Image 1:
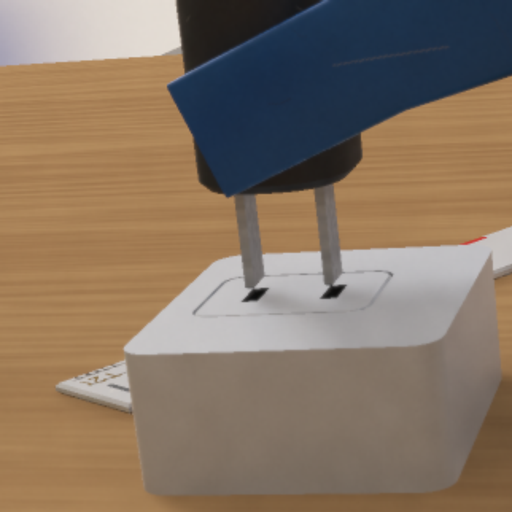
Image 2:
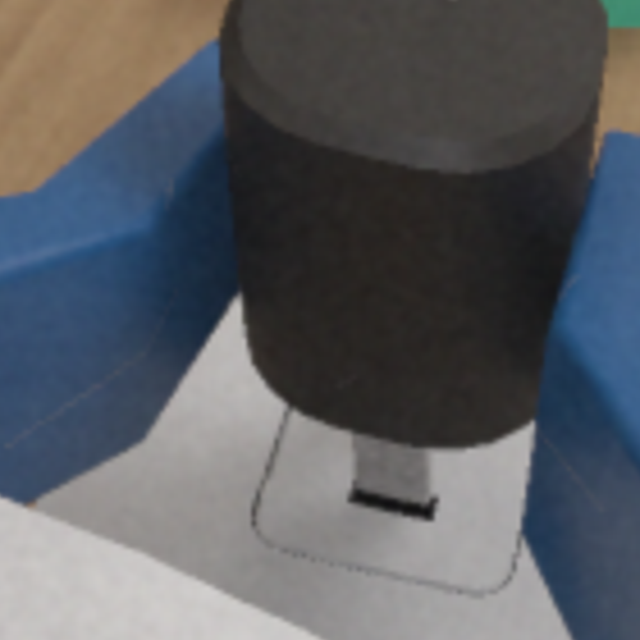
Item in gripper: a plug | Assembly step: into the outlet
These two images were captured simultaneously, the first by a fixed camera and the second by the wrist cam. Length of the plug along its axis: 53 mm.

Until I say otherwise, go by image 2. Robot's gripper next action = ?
It's lined up and straight, so push it straight in.
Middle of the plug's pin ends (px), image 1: [294, 282]
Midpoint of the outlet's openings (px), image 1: [294, 293]
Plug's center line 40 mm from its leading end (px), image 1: [265, 25]
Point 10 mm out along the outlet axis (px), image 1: [287, 231]
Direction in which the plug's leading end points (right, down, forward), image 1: [0.11, 0.95, 0.30]
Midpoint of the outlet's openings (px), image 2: [408, 442]
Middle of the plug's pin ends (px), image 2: [409, 434]
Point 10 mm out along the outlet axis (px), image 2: [408, 383]
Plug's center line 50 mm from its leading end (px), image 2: [415, 48]
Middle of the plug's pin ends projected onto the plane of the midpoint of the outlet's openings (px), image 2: [409, 444]
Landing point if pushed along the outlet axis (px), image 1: [295, 293]
